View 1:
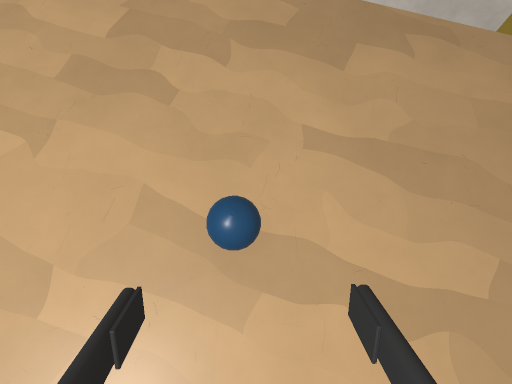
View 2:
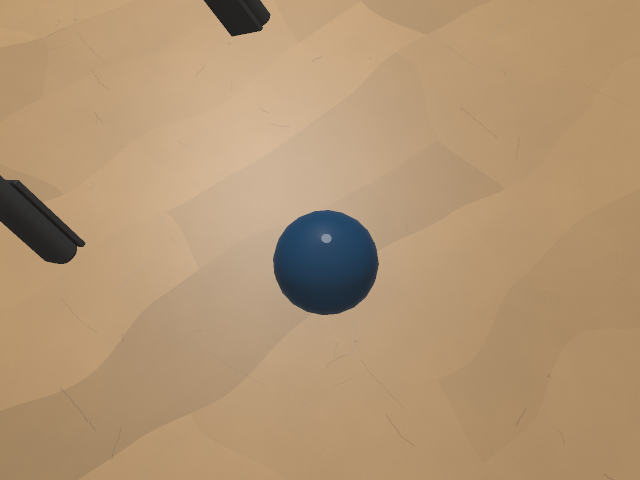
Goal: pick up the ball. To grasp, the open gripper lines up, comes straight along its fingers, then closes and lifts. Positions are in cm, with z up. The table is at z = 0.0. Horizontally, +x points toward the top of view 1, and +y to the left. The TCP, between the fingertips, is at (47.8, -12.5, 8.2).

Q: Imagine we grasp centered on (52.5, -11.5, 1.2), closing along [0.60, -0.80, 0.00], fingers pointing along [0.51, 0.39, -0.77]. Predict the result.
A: It's held firmly, and lifts cleanly.
